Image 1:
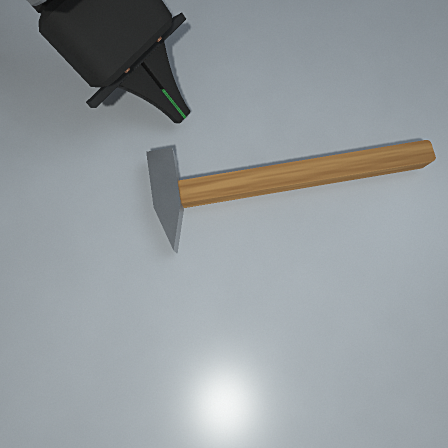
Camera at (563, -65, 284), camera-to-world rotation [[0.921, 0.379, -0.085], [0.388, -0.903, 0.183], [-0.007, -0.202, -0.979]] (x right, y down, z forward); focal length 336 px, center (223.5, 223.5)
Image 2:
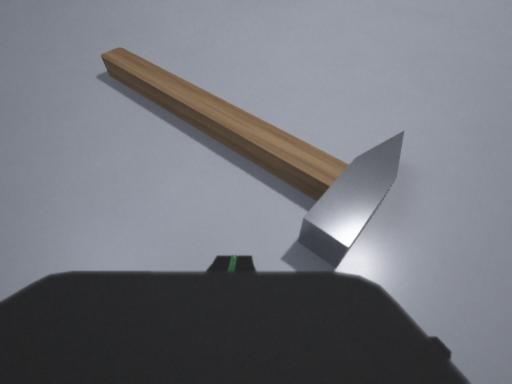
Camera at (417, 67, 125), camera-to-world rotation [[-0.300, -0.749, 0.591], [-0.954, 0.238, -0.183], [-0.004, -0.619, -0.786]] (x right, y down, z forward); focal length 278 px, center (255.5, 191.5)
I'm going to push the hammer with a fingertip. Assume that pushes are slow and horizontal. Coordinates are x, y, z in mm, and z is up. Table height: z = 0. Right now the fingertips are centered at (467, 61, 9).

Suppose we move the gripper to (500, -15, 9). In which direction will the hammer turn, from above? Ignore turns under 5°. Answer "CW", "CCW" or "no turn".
CCW
